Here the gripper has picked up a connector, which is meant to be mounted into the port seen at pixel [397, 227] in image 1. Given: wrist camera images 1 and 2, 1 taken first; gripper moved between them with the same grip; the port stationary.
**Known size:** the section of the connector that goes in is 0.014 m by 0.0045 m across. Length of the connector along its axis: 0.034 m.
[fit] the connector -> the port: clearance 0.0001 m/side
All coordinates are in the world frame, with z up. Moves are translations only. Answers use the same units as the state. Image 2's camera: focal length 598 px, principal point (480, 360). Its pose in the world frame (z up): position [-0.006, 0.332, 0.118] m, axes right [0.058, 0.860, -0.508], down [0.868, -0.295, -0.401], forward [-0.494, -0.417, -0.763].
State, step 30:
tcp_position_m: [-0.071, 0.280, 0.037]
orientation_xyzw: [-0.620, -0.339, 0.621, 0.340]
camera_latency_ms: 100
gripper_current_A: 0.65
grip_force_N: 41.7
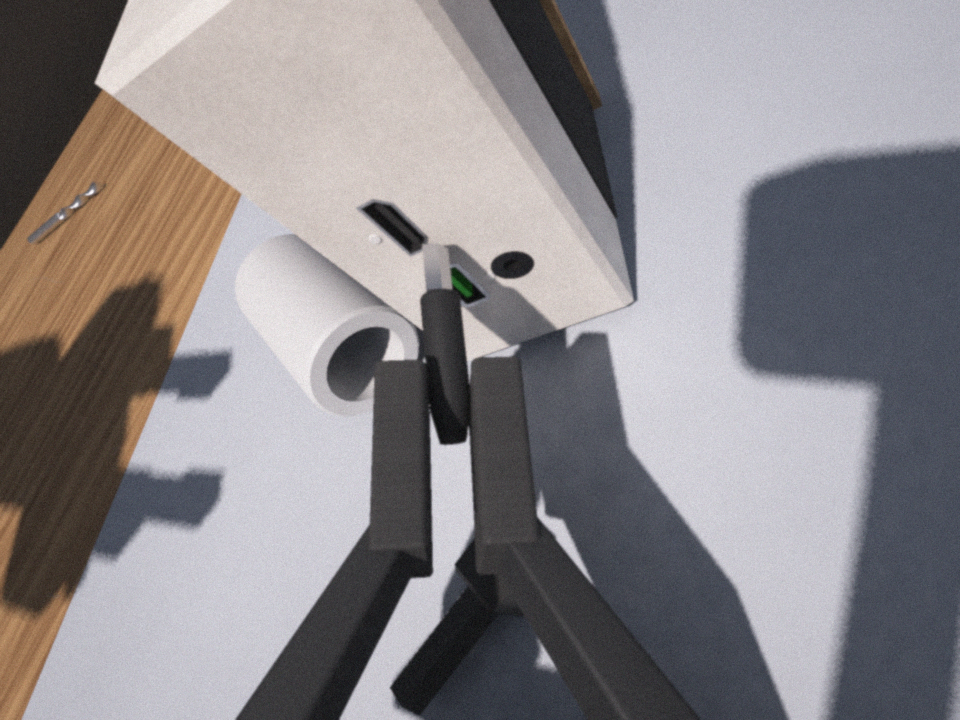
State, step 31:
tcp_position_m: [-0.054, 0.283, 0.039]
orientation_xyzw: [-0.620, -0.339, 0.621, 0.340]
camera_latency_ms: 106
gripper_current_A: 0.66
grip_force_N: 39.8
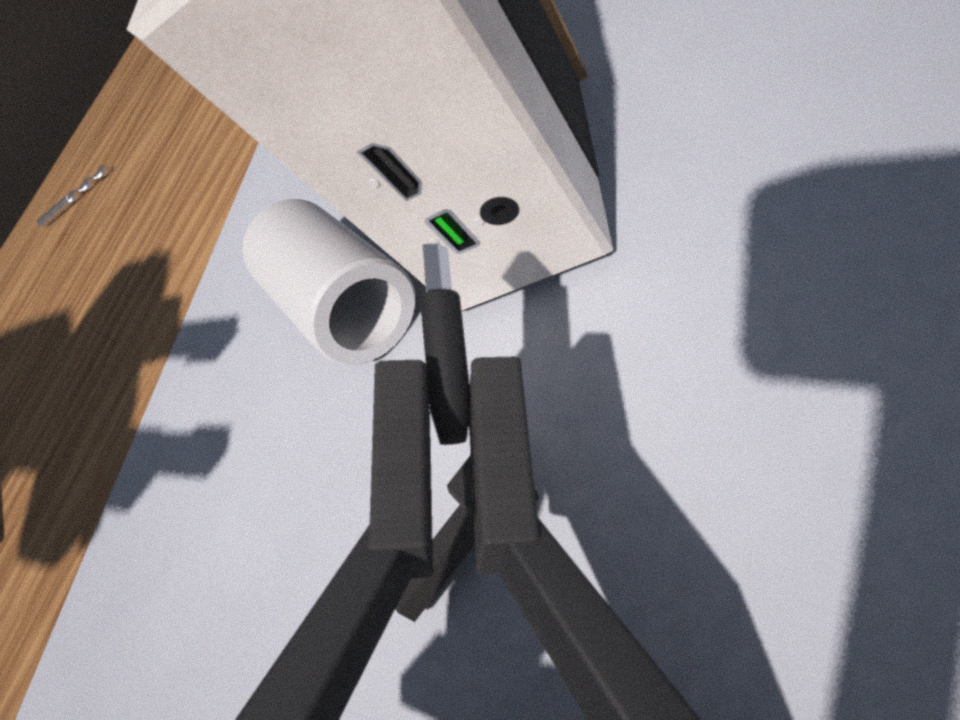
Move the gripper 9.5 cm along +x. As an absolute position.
[0.041, 0.283, 0.039]
